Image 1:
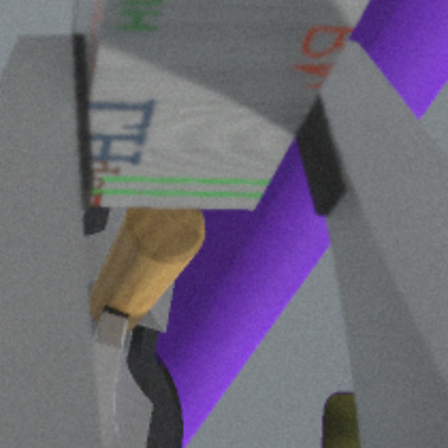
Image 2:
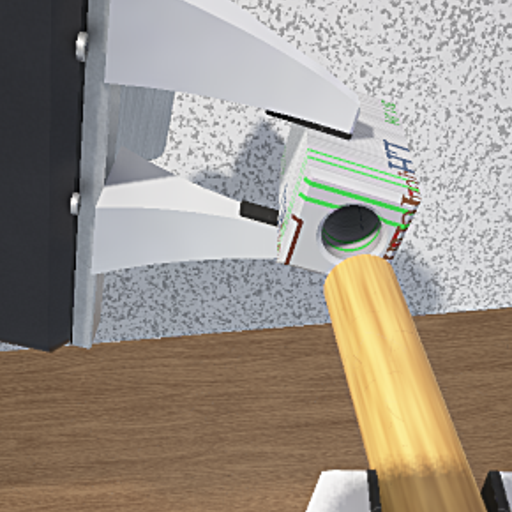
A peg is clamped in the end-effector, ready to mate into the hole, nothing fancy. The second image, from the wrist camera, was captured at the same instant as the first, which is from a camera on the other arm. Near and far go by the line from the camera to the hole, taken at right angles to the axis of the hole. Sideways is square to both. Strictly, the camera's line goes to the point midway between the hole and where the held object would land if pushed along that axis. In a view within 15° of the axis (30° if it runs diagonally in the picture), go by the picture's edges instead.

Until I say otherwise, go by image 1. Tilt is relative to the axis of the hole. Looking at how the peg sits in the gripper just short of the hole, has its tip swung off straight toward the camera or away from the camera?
Its tip has swung 8° toward the camera.
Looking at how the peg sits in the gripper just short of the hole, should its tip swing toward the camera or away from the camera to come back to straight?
Its tip should swing 8° away from the camera.
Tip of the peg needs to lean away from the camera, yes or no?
Yes
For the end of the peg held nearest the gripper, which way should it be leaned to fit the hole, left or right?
right
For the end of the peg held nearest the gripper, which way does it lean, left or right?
left
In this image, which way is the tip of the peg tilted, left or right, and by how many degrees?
Right, 3 degrees
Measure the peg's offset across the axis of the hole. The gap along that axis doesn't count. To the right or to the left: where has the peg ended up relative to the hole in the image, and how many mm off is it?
To the right, 7 mm
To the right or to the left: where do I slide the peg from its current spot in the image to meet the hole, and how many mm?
To the left, 7 mm
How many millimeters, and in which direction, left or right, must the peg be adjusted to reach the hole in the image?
7 mm, left
